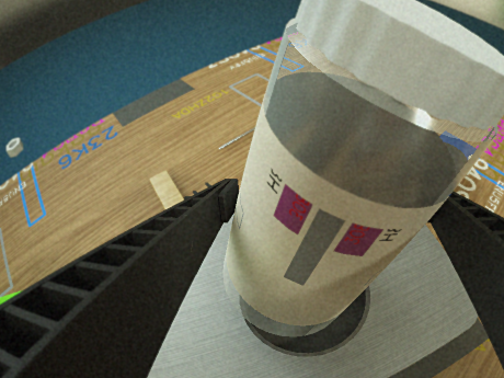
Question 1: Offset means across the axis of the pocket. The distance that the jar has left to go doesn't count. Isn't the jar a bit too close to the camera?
No
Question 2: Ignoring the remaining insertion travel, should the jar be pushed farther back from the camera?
No.
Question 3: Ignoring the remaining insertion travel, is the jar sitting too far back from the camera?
Yes.
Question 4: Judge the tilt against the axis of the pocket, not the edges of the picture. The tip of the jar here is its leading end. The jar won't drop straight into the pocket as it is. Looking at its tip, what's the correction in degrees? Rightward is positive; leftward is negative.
+16.3°
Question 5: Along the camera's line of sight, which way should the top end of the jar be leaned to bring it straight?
Toward the camera
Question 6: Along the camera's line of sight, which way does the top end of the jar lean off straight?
Away from the camera
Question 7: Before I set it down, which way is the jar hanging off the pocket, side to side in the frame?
Left
